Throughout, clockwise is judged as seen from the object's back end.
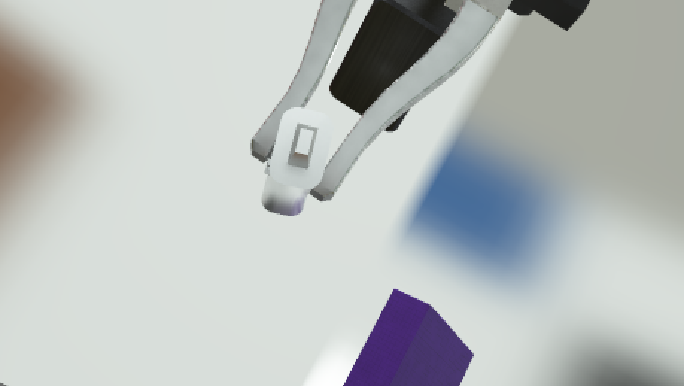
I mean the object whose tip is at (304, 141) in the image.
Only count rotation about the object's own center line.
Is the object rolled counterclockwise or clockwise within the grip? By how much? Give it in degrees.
clockwise, 21 degrees
